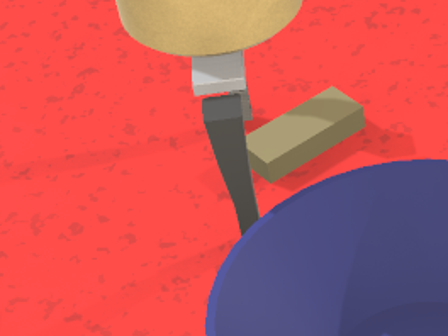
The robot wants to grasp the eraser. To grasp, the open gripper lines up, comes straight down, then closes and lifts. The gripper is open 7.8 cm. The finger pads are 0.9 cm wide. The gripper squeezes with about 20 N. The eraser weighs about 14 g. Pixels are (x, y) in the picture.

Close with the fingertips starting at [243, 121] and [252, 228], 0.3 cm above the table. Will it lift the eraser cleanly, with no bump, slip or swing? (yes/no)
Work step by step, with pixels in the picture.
Way in: clear.
The fingers overlap it by 1.0 cm from their tips.
They meet a corner or a slope.
That's too steep for friction to hold.
Answer: no
